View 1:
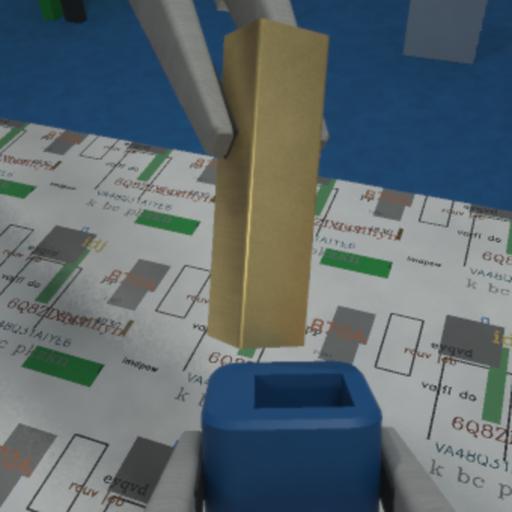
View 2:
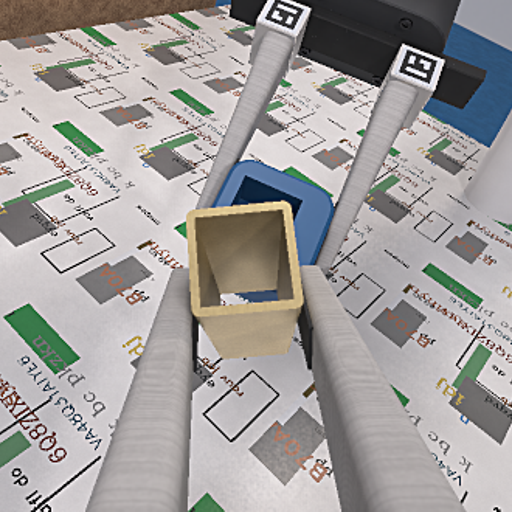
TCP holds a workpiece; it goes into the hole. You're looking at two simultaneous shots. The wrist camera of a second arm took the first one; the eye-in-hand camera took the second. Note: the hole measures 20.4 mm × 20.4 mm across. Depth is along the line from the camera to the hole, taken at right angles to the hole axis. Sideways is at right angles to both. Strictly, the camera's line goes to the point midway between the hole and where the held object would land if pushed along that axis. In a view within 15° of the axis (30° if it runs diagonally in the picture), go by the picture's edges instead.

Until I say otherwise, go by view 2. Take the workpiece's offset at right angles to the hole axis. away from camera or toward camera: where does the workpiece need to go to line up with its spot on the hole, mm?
away from camera, 33.2 mm

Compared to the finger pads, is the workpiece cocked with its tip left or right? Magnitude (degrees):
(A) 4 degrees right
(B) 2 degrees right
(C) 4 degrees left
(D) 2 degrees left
A

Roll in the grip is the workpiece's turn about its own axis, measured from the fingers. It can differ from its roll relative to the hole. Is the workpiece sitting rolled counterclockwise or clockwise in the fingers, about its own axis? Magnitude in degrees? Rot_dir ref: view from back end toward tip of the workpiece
Counterclockwise, 4 degrees

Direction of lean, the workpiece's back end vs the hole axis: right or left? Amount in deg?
Left, 5 degrees

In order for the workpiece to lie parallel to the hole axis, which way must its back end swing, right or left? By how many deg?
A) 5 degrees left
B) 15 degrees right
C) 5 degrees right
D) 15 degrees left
C

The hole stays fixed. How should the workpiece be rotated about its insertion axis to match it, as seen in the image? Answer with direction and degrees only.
clockwise 29 degrees

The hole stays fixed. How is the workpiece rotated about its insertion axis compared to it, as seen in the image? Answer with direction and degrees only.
counterclockwise 29 degrees

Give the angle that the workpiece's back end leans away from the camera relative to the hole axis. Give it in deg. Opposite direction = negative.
-6
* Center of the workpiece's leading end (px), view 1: (254, 340)
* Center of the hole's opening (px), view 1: (301, 389)
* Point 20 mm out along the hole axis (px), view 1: (301, 299)
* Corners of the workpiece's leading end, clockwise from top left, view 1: (205, 334), (268, 332), (306, 346), (239, 349)
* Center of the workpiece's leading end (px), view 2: (251, 320)
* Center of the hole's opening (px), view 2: (261, 214)
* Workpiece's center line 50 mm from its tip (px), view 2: (246, 286)
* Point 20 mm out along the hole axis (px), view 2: (269, 189)
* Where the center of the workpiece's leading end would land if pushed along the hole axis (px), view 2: (250, 322)
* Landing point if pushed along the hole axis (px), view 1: (255, 346)
